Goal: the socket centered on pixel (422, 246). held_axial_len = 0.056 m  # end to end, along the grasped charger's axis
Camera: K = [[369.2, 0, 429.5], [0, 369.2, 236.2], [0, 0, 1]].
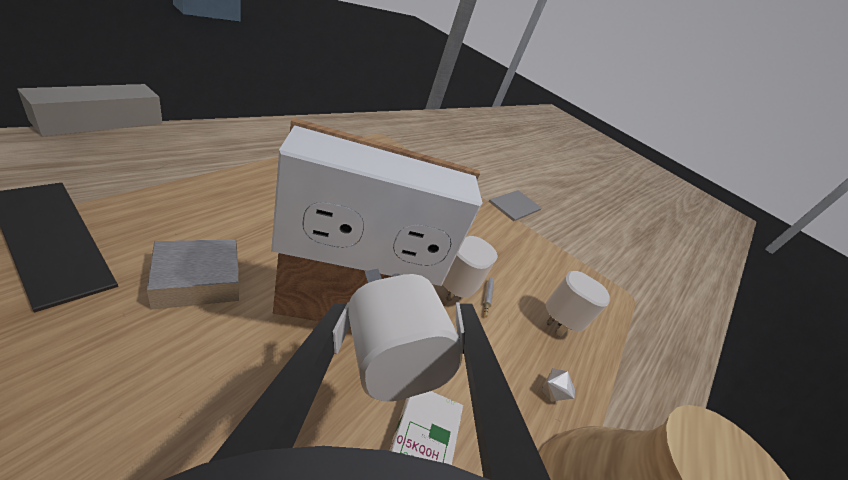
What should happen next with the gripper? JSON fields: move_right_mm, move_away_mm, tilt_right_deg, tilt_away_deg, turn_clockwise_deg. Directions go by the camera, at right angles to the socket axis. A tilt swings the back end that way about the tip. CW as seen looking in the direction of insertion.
{"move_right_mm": 18.5, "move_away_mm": -7.6, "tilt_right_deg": -15, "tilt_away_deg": 9, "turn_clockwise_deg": 18}

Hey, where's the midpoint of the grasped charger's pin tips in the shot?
(383, 279)

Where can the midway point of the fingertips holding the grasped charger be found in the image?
(403, 311)

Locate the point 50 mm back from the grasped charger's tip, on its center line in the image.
(410, 357)

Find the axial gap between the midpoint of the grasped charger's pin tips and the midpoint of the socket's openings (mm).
16.4 mm

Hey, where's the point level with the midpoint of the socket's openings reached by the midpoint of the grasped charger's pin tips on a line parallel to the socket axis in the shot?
(385, 256)

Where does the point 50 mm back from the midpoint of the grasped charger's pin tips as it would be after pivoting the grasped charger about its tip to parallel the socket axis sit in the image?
(374, 374)
